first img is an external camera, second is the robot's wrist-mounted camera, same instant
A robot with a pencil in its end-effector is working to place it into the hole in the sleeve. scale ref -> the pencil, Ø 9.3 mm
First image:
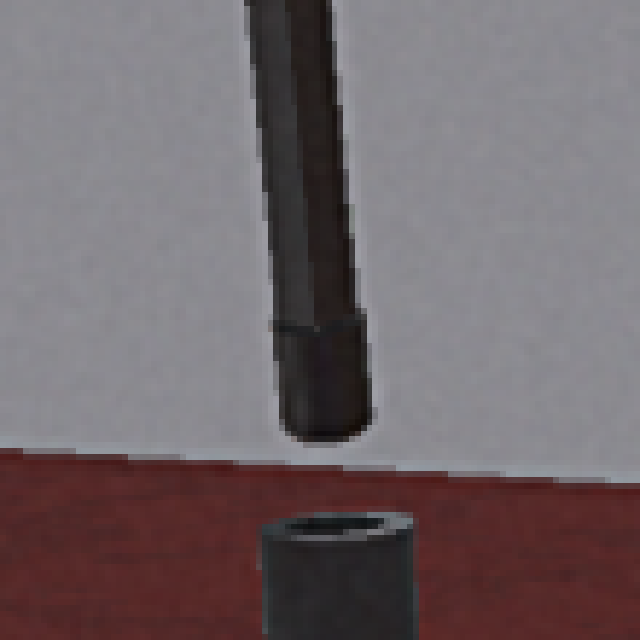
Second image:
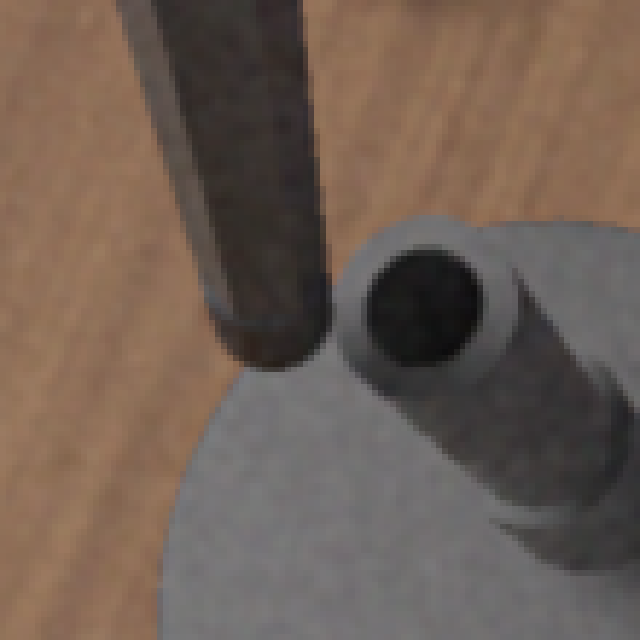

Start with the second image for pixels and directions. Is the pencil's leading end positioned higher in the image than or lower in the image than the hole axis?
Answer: Lower
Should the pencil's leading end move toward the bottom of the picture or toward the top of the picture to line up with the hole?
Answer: Up
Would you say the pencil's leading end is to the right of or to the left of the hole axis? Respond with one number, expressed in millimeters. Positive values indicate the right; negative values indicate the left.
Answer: -9.9
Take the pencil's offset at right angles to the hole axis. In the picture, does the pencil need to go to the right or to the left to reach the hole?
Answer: It needs to go to the right.
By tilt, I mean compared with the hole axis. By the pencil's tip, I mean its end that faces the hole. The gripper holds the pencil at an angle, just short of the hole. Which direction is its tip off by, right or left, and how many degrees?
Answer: Left, 15 degrees
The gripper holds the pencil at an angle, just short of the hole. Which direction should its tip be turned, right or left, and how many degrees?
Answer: Right, 15 degrees
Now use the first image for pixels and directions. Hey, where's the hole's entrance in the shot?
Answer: (336, 525)
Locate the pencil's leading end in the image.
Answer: (328, 430)
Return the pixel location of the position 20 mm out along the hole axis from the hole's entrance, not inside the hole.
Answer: (327, 323)
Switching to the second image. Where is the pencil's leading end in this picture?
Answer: (273, 317)
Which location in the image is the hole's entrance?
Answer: (423, 306)
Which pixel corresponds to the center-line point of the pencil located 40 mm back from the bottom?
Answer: (232, 114)
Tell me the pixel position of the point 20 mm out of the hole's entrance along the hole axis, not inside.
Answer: (352, 227)
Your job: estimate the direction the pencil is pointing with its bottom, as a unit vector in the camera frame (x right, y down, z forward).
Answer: [0.00, 0.23, 0.97]
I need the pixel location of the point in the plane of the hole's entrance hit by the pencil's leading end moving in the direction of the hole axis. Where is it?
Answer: (304, 343)
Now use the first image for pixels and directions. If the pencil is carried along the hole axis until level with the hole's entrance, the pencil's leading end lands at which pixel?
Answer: (332, 507)
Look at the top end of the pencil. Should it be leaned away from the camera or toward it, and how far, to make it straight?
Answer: Away from the camera, 15 degrees
